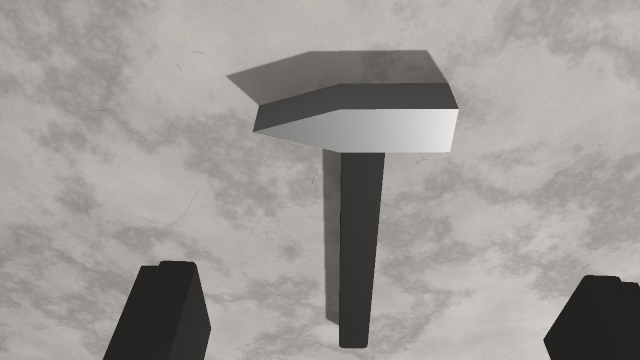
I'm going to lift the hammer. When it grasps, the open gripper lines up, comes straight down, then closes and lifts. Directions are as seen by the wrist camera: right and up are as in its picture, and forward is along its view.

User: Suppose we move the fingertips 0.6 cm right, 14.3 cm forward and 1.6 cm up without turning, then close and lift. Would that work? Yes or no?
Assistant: Yes

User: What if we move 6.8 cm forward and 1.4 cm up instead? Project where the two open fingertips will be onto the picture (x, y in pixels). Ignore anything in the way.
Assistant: (252, 211) and (462, 218)
